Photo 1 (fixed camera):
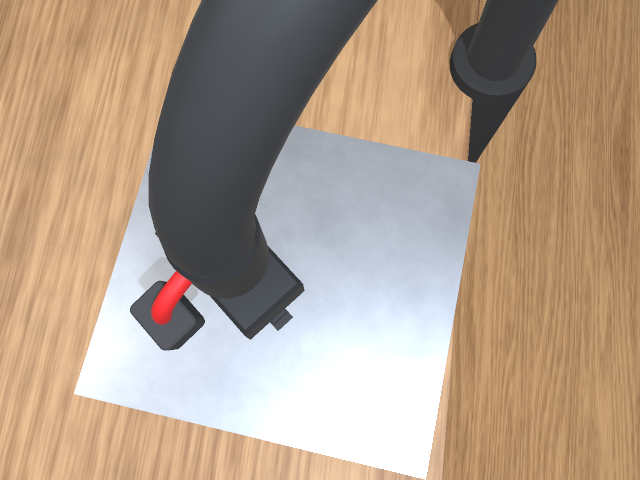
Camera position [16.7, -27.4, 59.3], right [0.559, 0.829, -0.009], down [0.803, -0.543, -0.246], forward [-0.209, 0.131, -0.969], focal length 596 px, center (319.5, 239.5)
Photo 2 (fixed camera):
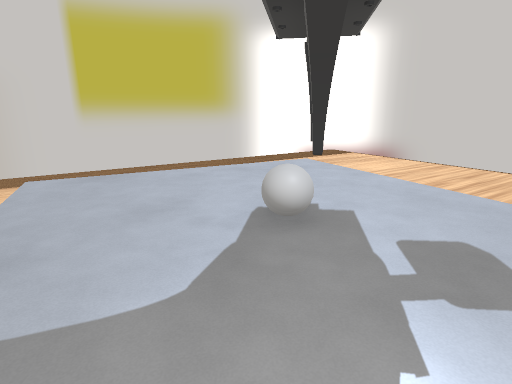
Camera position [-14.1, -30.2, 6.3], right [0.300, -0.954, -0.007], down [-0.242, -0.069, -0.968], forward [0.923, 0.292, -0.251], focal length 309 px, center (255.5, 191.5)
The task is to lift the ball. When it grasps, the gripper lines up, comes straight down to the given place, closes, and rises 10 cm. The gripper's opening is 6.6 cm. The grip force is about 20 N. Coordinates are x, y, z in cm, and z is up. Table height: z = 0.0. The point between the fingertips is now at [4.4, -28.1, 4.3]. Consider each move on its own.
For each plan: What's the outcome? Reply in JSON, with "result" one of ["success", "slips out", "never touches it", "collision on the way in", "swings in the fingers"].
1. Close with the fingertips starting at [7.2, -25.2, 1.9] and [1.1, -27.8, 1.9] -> {"result": "success"}
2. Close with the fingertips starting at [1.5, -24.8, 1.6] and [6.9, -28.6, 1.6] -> {"result": "success"}
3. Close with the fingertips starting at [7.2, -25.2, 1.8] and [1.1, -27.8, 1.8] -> {"result": "success"}
